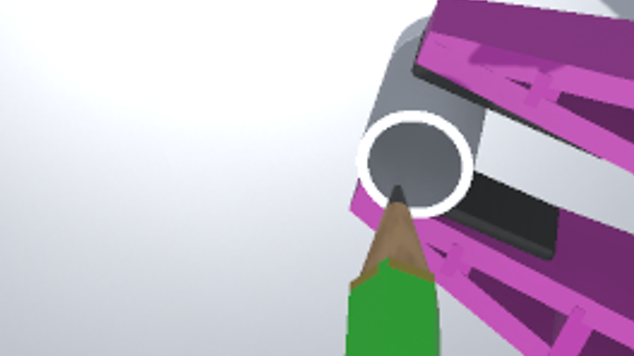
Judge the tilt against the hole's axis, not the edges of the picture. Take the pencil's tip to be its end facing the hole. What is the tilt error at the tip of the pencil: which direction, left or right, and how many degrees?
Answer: Left, 7°

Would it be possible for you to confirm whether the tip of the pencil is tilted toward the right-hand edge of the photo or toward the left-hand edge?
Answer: It is tilted toward the left-hand edge.

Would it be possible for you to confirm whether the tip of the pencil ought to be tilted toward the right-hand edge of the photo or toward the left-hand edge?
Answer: It ought to be tilted toward the right-hand edge.

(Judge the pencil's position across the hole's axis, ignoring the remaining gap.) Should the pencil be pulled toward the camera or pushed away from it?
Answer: pushed

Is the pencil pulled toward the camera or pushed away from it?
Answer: pulled
